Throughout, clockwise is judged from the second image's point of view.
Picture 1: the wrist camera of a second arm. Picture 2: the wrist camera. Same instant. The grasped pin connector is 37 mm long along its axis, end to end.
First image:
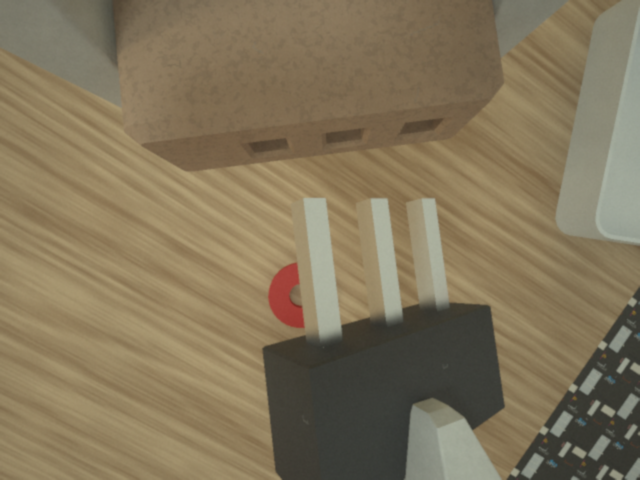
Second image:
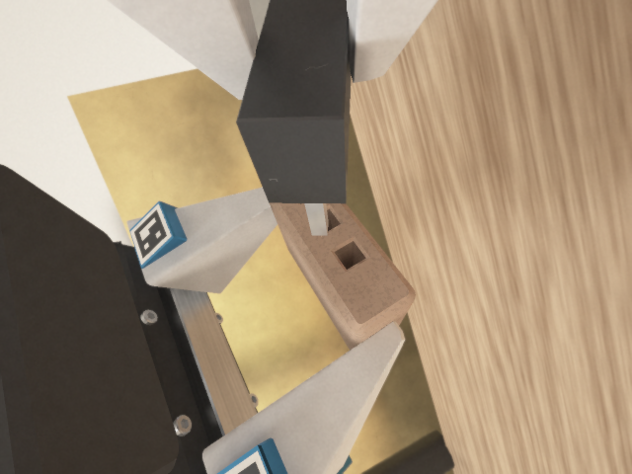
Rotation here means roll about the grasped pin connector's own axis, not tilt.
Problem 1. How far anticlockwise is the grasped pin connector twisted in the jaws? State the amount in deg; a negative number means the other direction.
-10
